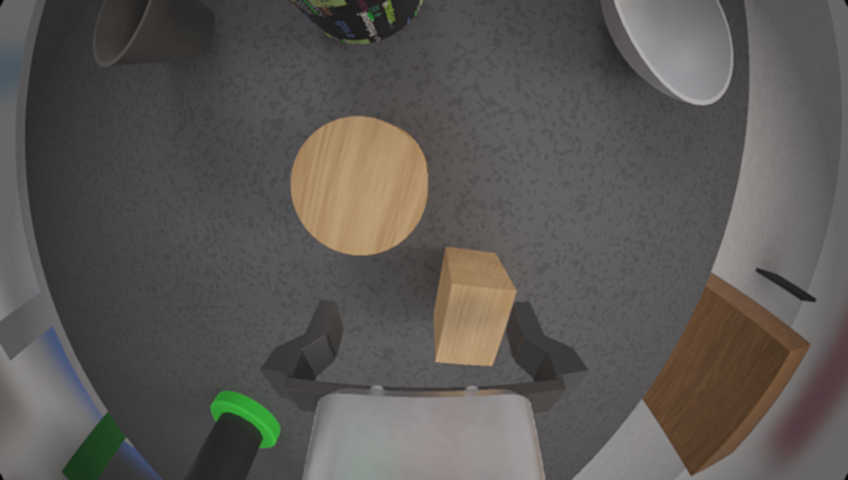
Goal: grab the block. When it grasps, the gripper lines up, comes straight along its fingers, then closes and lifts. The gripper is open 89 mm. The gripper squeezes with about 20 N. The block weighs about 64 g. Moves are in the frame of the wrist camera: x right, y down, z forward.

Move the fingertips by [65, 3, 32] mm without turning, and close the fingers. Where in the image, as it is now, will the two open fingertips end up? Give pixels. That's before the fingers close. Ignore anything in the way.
[457, 308] and [585, 302]

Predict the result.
A finger hits the block on the way in.
